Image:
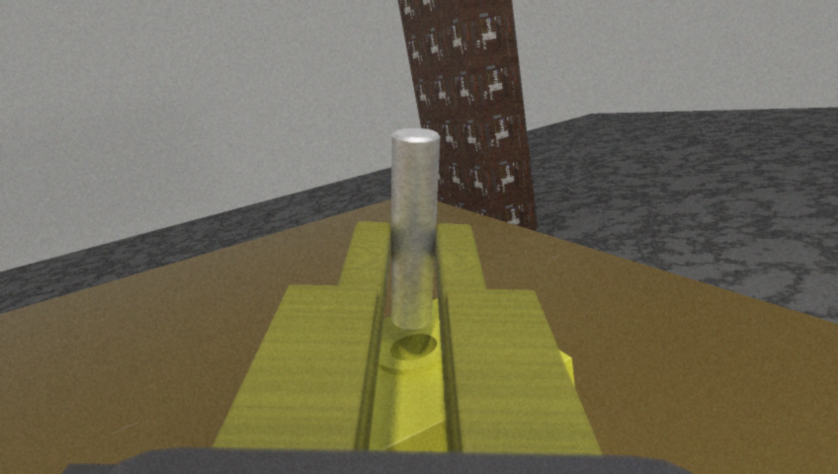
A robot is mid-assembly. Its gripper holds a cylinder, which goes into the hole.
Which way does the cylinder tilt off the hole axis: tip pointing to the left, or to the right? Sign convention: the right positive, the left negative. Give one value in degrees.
-11.1
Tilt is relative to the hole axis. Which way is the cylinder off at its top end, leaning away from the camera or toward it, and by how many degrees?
Toward the camera, 8.4°
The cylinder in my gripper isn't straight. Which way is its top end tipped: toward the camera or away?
Toward the camera.
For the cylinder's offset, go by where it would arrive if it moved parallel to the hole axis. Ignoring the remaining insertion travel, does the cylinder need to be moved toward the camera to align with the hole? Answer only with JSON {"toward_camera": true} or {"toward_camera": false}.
{"toward_camera": true}
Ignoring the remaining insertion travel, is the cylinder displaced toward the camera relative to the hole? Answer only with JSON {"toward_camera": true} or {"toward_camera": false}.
{"toward_camera": false}
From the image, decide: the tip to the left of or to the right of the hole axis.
right
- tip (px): x=411, y=319
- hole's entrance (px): x=413, y=346
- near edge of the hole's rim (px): x=416, y=359
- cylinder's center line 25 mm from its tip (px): x=412, y=266
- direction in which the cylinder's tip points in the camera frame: [-0.03, 0.90, 0.43]
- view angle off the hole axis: 59.4 deg
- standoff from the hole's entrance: 1.1 cm
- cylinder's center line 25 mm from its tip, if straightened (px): x=399, y=264
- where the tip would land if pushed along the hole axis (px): x=416, y=343
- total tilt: 13.9 deg
